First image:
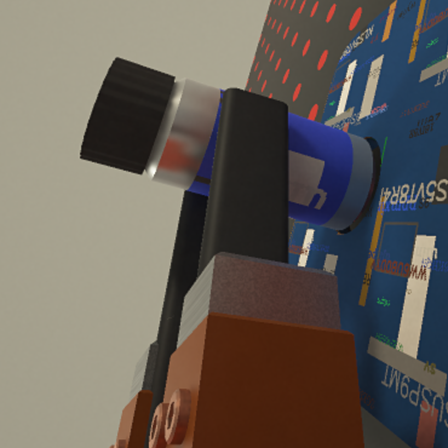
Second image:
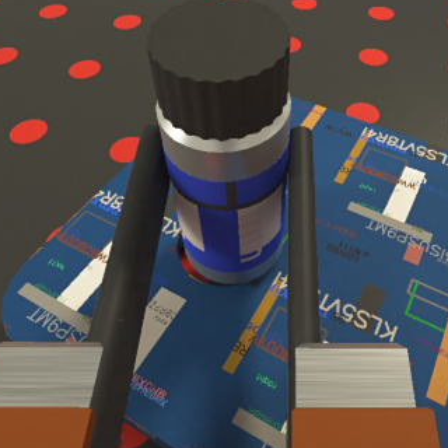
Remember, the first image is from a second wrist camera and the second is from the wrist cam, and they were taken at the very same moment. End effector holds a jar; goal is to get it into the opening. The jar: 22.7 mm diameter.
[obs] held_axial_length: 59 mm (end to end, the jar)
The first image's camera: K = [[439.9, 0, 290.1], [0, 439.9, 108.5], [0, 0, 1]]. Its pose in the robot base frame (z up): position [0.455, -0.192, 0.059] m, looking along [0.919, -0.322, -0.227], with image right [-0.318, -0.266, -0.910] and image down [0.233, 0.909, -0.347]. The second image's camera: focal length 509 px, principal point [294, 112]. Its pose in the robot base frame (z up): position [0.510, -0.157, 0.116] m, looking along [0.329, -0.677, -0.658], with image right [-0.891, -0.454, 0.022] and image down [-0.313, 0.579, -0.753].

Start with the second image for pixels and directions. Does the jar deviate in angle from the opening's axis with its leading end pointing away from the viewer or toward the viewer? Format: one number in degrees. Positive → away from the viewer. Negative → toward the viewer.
4

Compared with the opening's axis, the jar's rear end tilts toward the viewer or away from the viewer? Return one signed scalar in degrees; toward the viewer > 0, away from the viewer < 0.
4

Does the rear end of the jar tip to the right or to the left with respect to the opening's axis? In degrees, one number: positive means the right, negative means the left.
1

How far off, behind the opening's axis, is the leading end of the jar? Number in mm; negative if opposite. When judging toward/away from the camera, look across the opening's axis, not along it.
-1.6

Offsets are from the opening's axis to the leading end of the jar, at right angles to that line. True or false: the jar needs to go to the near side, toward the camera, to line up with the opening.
False
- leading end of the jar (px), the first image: [353, 184]
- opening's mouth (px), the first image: [353, 183]
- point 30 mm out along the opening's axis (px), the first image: [239, 143]
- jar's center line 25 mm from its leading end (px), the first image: [257, 155]
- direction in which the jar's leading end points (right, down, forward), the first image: [0.91, 0.31, 0.29]
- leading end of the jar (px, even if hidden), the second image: [234, 241]
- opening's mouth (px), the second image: [229, 238]
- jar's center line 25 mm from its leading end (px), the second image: [229, 175]
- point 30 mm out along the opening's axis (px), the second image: [220, 149]
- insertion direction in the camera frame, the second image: [-0.02, 0.75, 0.66]
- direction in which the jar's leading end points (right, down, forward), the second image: [-0.04, 0.71, 0.71]
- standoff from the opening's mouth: 0.8 mm
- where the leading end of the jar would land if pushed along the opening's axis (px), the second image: [234, 243]
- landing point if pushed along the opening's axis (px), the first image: [356, 185]
